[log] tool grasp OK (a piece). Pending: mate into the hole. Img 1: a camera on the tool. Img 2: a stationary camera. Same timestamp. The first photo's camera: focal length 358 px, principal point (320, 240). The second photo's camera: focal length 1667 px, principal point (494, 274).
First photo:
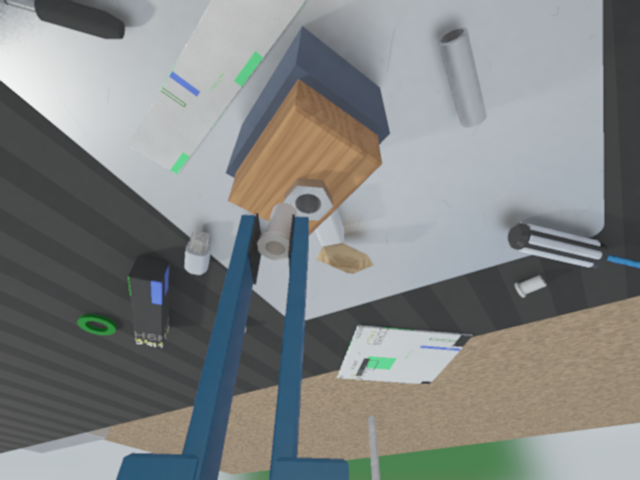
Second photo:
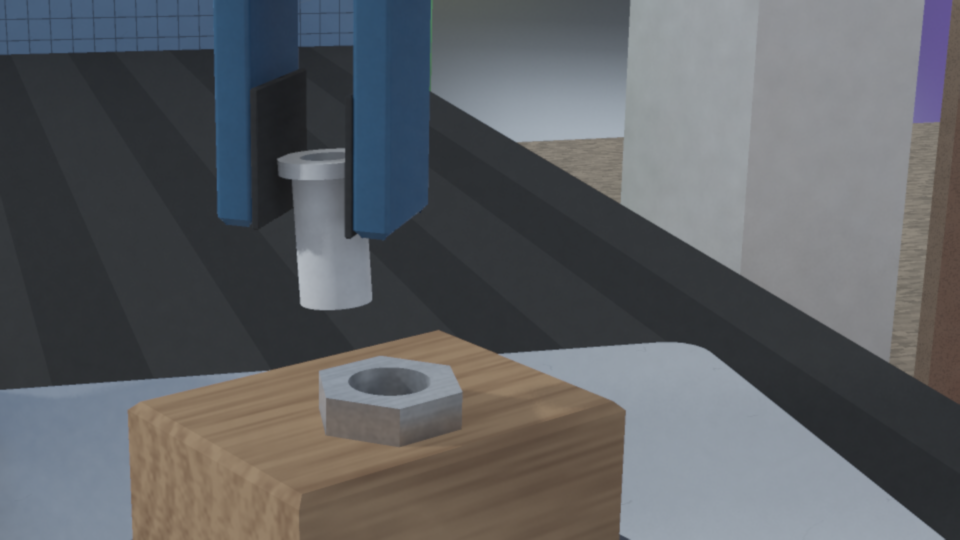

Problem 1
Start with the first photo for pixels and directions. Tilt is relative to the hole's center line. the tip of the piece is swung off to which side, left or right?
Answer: right
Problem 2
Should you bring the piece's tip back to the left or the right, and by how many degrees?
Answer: The left, 5°
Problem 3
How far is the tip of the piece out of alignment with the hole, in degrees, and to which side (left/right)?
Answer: 5 degrees, right
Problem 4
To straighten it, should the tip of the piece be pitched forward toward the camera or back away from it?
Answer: The tip should be pitched forward toward the camera.
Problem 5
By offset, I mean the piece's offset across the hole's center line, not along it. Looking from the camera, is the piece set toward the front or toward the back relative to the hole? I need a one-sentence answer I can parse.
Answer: It is set toward the front.
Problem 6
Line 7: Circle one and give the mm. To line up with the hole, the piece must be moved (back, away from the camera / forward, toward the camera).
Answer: Back, away from the camera, 2.5 mm
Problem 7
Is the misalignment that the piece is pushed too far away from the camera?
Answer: No
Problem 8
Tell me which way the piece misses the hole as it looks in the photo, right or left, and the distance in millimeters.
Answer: Left, 8.9 millimeters
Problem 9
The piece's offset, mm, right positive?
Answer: -8.9 mm
